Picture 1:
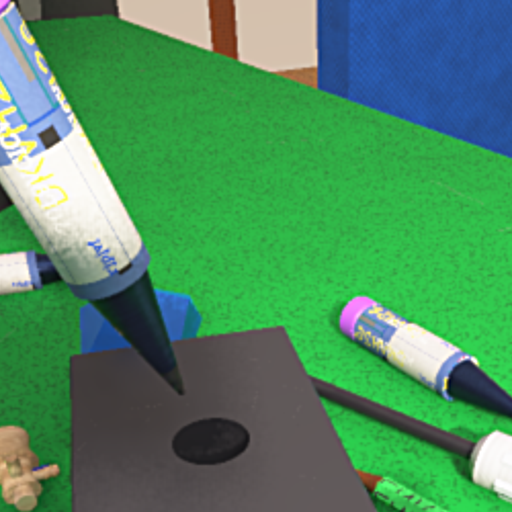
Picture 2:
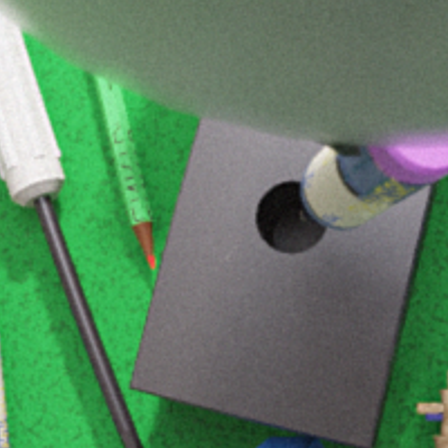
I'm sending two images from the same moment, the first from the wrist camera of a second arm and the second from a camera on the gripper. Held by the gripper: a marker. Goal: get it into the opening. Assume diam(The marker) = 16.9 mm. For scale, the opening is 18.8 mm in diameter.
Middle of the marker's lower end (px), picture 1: (182, 393)
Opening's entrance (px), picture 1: (211, 440)
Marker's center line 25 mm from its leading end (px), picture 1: (132, 309)
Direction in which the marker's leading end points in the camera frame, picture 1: [0.28, 0.68, 0.67]
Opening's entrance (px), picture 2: (292, 217)
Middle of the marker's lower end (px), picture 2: (304, 217)
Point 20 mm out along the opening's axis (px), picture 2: (281, 202)
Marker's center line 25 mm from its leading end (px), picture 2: (329, 198)
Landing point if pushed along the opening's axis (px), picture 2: (310, 227)
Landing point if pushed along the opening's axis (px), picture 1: (189, 440)
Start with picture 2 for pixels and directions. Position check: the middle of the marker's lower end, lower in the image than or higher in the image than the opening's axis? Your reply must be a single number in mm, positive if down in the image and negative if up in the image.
3
